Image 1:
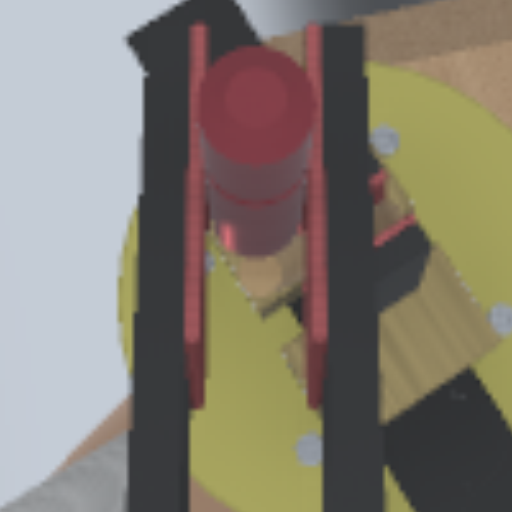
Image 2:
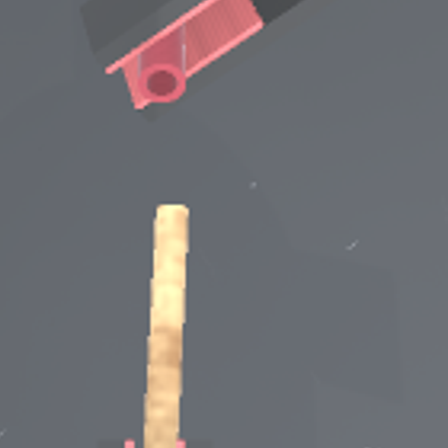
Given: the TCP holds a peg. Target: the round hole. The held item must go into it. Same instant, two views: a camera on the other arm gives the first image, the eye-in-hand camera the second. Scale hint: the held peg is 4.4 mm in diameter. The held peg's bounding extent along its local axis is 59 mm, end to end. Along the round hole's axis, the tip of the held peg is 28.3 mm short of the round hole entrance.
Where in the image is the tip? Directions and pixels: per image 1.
(260, 273)
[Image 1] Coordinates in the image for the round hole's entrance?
(255, 211)
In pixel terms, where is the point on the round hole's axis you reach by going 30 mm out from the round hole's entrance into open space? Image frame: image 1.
(255, 265)
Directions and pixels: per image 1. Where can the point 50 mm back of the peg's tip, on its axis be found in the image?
(372, 225)
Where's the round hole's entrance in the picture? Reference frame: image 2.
(161, 83)
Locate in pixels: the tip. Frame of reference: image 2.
(172, 210)
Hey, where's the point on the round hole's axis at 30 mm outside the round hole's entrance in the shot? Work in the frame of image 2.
(164, 220)
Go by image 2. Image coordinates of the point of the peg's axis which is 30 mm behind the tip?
(161, 424)
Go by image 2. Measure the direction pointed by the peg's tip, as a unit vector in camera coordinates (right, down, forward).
[0.06, -0.95, 0.32]
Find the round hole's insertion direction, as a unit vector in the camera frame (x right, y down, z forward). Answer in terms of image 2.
[0.01, -0.76, 0.65]
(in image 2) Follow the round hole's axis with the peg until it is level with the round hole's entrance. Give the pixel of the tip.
(169, 82)
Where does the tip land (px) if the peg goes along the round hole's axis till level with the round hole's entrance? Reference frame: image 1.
(260, 224)
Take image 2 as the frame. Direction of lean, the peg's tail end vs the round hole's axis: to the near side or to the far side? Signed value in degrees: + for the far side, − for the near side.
22
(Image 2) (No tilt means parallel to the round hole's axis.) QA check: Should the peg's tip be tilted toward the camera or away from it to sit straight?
The tip should be tilted 22° away from the camera.
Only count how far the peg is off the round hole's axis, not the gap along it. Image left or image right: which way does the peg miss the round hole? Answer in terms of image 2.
Image right
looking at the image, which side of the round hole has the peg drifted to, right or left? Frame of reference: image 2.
right
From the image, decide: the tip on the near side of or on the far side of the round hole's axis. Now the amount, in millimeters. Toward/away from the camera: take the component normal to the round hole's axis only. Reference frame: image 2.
near side, 0.2 mm
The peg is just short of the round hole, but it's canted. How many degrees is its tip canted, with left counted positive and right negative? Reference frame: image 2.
-4°
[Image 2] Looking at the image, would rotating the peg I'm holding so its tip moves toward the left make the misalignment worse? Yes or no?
No
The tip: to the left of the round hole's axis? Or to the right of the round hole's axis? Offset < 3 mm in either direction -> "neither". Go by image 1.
neither
